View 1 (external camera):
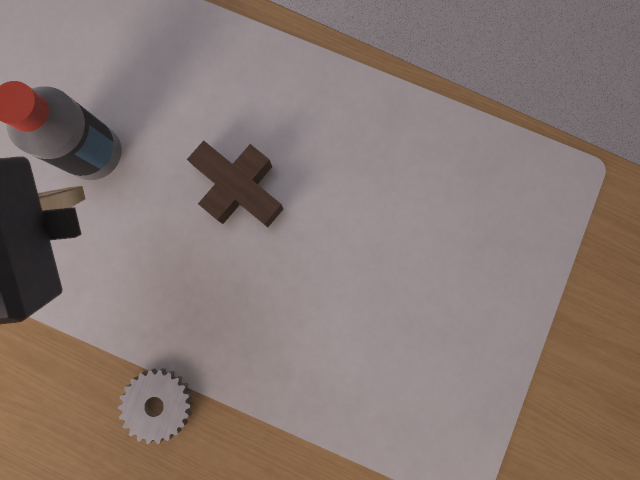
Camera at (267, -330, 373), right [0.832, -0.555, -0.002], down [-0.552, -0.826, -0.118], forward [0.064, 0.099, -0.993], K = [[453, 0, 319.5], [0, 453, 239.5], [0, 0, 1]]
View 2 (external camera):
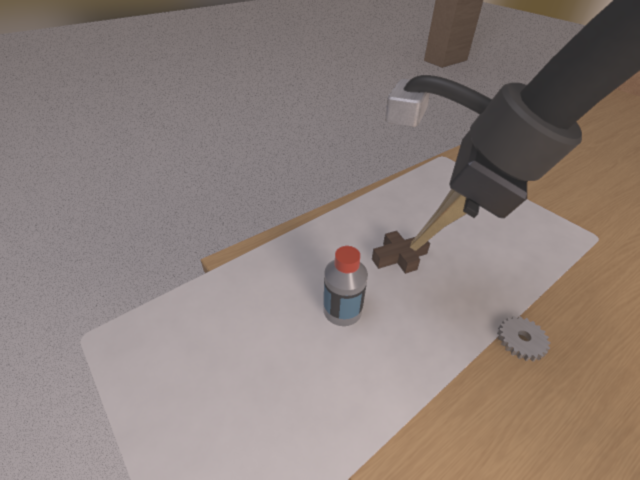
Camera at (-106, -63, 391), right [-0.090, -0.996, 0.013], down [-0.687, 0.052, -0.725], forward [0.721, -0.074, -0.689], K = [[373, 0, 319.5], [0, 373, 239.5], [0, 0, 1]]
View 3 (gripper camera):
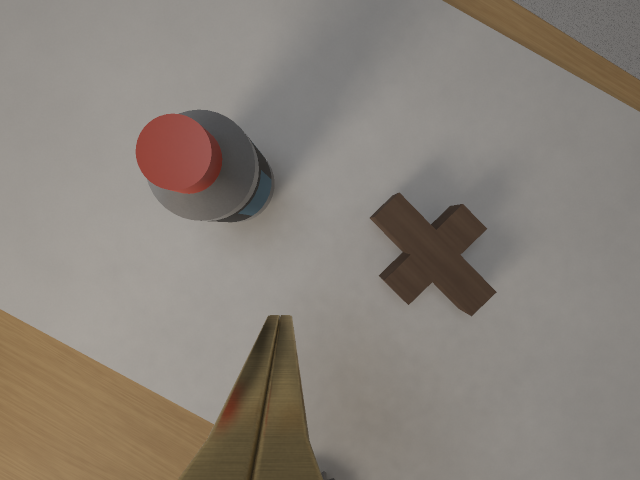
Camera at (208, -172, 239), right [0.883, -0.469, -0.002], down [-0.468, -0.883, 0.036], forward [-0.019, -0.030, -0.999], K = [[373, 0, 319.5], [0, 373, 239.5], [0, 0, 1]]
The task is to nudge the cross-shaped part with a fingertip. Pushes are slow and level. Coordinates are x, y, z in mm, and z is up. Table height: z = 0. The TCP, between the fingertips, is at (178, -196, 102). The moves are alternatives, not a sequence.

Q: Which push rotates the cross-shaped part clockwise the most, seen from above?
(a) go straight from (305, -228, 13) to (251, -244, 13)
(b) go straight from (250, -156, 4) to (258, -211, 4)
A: (a)

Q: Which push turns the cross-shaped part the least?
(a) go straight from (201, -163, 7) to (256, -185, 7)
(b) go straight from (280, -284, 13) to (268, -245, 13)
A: (b)

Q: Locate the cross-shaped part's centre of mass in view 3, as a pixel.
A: (430, 253)
